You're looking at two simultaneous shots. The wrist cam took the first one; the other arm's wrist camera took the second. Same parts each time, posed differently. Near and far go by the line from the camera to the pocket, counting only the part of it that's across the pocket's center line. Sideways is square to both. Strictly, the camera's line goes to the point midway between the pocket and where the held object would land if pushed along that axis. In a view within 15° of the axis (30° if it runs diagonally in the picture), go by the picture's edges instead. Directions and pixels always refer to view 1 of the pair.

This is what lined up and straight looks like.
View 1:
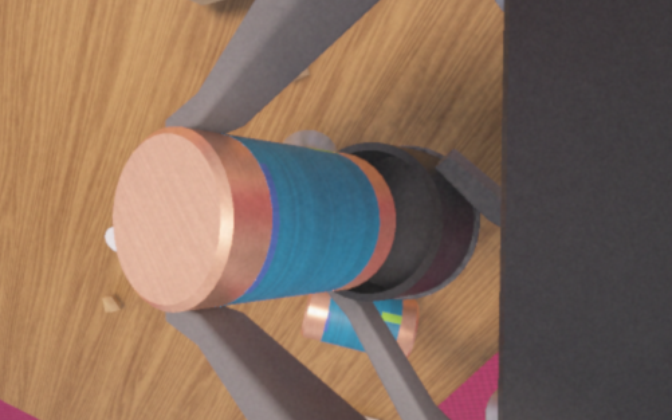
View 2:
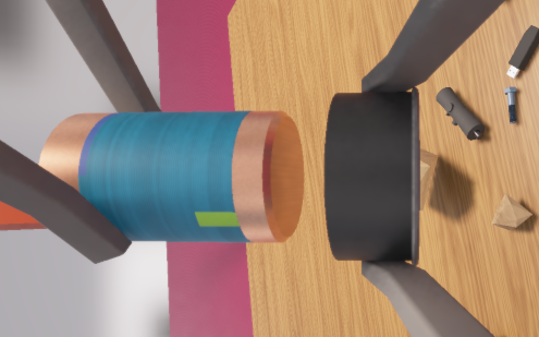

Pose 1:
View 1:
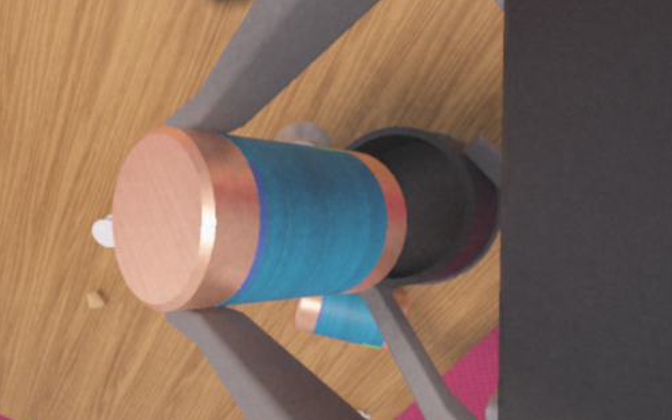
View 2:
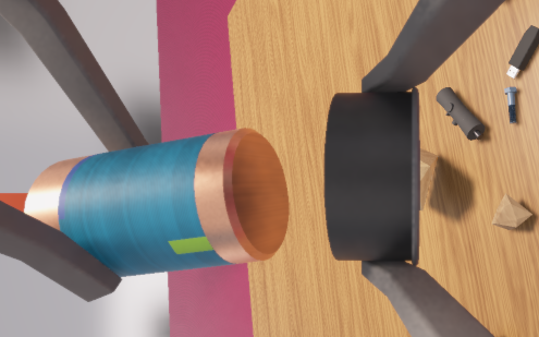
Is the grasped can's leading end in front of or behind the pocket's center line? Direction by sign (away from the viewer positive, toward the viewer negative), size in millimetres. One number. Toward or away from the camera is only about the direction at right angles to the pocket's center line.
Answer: 2.5
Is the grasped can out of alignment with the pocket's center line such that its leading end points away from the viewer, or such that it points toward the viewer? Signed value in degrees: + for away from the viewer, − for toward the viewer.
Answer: -10
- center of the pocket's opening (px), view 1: (388, 207)

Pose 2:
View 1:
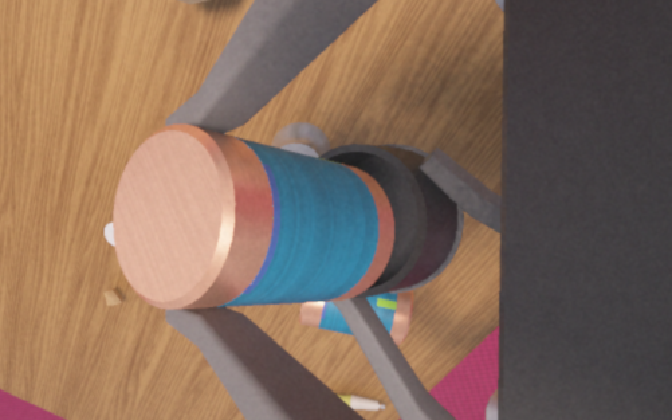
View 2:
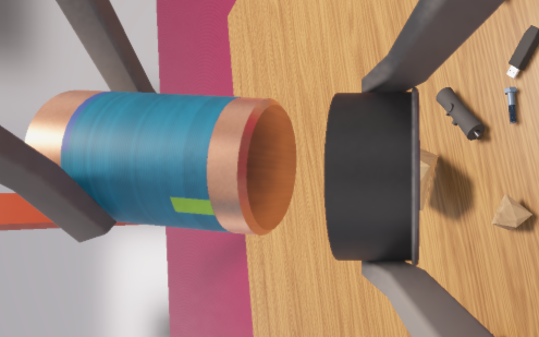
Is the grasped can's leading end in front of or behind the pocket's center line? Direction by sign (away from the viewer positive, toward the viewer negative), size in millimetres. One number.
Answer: -6.1
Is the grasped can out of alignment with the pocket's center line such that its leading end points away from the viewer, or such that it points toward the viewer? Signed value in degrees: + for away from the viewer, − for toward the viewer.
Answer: 1
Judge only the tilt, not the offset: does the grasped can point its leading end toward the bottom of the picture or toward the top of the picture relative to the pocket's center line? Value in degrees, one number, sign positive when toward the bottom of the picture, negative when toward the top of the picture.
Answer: 6
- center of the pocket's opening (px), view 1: (350, 221)

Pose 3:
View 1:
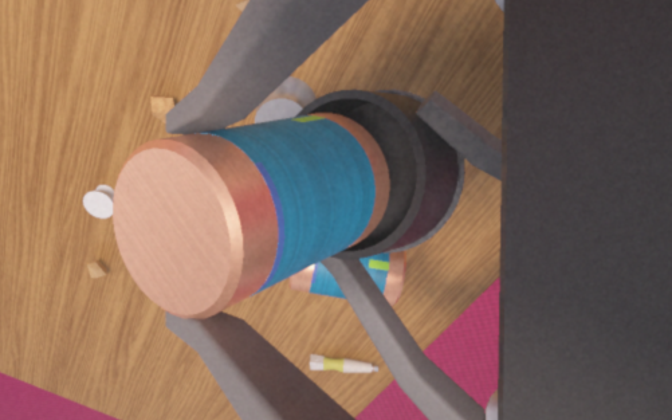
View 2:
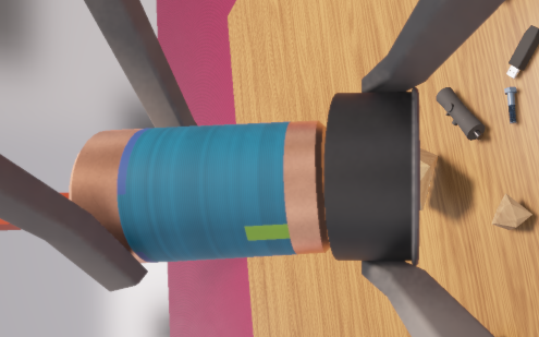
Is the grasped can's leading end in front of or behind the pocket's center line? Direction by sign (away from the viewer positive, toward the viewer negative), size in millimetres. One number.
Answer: 3.3
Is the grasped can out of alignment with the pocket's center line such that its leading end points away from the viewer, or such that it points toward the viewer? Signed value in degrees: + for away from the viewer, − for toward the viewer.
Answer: 1
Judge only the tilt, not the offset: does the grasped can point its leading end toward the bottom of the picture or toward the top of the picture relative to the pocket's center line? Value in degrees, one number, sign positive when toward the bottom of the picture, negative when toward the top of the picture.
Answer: -7
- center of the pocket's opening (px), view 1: (341, 176)

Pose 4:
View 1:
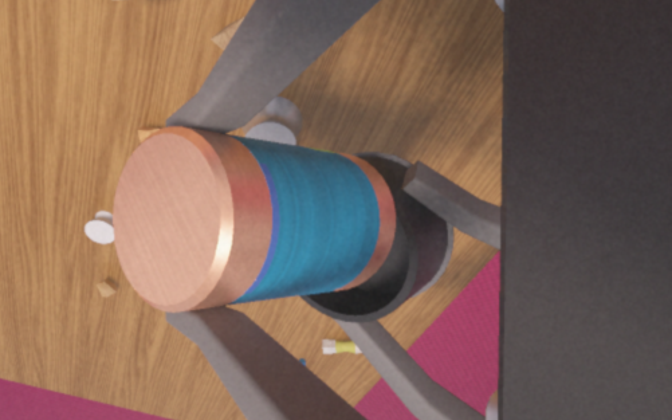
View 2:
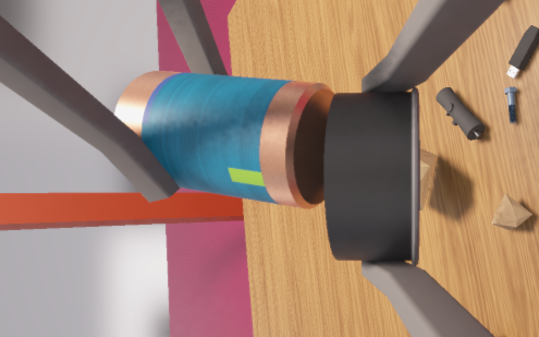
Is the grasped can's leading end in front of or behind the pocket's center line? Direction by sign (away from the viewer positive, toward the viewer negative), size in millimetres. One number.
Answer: -9.4
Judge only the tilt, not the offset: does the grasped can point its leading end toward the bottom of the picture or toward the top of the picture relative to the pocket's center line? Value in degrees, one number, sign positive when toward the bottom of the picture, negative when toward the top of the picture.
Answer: 15
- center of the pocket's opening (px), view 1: (337, 248)

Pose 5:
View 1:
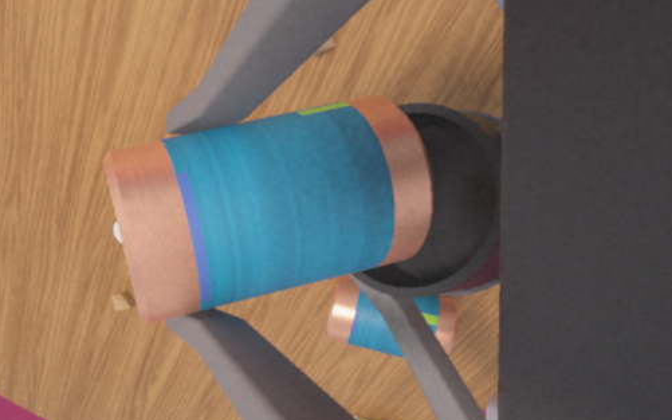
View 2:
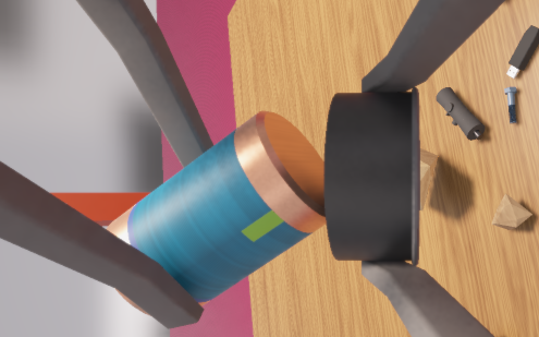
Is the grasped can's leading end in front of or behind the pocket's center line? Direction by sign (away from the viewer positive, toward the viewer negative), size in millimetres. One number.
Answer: -1.9
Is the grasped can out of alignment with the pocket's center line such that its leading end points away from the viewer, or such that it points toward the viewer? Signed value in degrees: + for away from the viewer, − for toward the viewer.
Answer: -30
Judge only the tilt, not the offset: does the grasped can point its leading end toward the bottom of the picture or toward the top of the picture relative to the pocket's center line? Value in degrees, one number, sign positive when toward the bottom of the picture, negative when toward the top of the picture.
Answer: -17
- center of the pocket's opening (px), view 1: (402, 201)
